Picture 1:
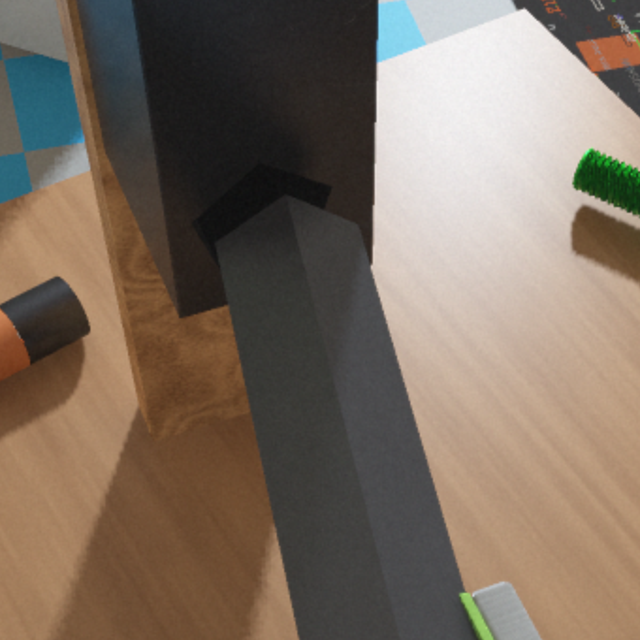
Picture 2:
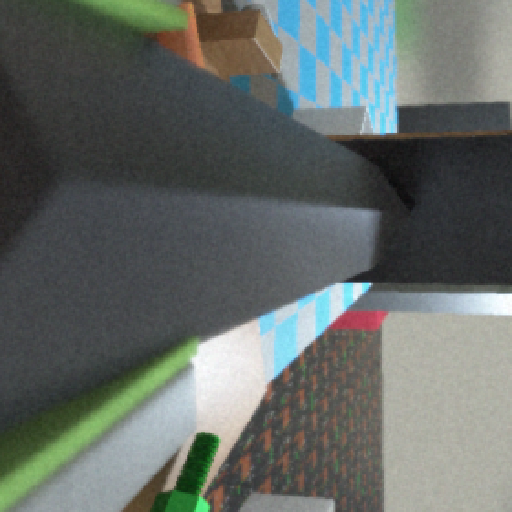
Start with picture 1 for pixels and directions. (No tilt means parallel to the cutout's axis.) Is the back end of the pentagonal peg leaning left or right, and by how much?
Left, 10°

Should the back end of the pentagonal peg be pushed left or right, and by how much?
Right, 10°

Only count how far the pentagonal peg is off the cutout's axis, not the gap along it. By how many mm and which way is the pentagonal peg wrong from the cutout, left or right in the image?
2 mm right

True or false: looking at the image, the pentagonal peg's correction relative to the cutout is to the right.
False

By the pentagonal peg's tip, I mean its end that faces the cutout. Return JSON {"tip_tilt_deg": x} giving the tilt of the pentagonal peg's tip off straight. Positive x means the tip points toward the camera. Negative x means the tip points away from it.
{"tip_tilt_deg": -3}
